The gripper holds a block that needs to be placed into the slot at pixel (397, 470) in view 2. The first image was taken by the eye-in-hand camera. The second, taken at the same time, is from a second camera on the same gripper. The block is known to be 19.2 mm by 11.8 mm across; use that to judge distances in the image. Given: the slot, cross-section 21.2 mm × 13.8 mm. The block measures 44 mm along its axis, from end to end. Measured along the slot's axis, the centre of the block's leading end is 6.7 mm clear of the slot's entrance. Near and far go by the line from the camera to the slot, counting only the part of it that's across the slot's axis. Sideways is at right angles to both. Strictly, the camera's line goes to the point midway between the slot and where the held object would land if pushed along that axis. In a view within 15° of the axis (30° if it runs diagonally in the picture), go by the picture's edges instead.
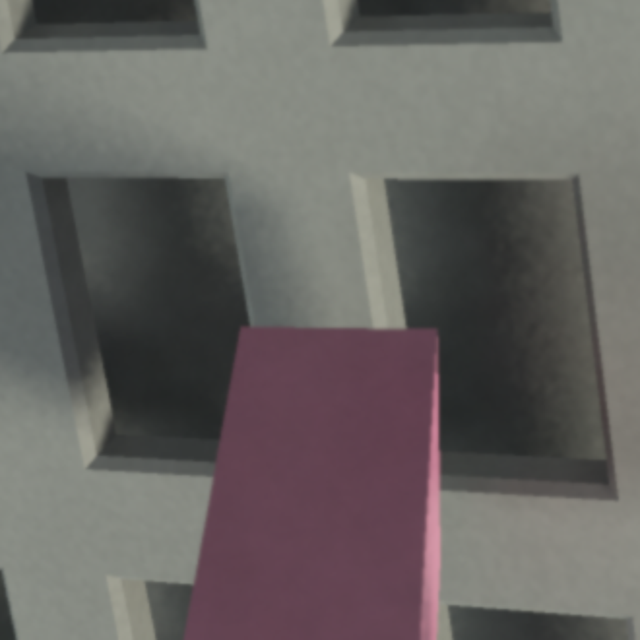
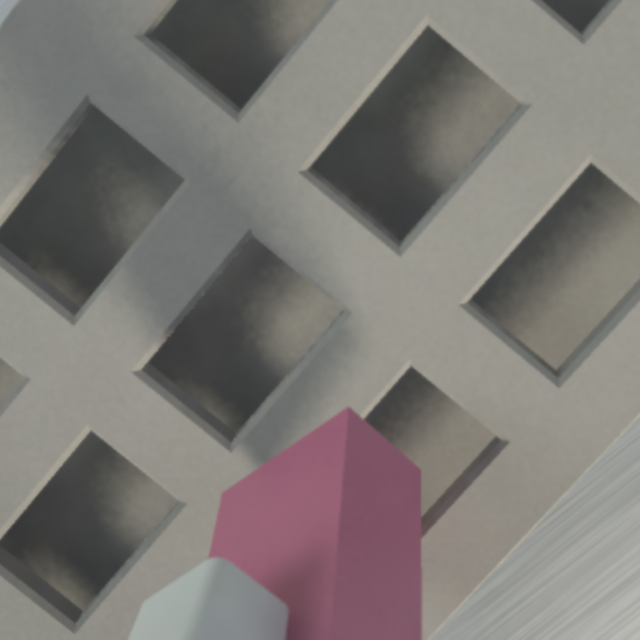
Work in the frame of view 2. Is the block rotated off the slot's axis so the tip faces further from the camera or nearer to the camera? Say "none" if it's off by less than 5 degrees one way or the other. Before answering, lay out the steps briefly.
Tip at x=321, y=475
20 mm back along its center line: x=305, y=622
If it were straight, that would be at x=295, y=561
The difference has a component of 64.3 px further from the camera
At about 9.71 px/mm, that's 64.3 / 9.71 = 6.6 mm
Its back end leans asin(6.6 / 20) = 19° that way, so its tip points nearer to the camera
Answer: nearer

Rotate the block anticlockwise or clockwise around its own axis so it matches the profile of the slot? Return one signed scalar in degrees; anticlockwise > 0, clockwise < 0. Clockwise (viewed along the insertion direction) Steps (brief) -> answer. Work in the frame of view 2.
Across its tip, its midline runs from x=290, y=449 to x=351, y=500
Matched to the slot, that would run from x=285, y=453 to x=356, y=496
So it's rolled about 10° clockwise
Answer: +10

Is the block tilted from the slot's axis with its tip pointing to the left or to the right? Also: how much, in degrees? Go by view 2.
6 degrees left

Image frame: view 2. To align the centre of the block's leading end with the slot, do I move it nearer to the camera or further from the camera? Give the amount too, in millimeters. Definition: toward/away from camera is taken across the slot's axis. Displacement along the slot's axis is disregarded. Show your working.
View 2: tip at x=321, y=475, slot at x=397, y=470
View 1: tip at x=345, y=437, slot at x=484, y=337
Let g be the gap along the axis, d the offset away from view 2's camera, and s the offset to the right in view 2
s ≈ -8.4 mm
In view 2 it looks 1.8 mm out along the axis: 0.39 g + 0.92 d + 0.07 s = 1.8
In view 1 it looks 9.9 mm out along the axis: 0.55 g + 0.36 d - 0.75 s = 9.9
Solving: g = 6.7 mm, d = -0.2 mm
Answer: 0.2 mm further
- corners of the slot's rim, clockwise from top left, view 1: x=361, y=183, x=568, y=184, x=606, y=490, x=406, y=479
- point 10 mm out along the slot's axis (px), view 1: x=433, y=416
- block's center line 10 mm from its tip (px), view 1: x=332, y=558
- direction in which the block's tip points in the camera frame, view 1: [0.02, -0.49, 0.87]
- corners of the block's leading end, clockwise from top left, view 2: x=234, y=487, x=348, y=410, x=409, y=462, x=295, y=535
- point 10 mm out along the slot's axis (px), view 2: x=392, y=507
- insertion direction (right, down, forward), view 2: [0.06, -0.16, 0.98]
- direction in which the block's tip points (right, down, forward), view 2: [0.02, -0.49, 0.87]
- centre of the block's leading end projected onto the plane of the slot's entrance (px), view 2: x=328, y=452
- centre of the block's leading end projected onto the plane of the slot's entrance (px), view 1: x=382, y=384

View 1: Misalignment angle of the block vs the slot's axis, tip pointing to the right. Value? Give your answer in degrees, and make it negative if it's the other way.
-20

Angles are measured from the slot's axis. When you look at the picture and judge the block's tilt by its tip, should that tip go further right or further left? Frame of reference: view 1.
The tip should go further right.
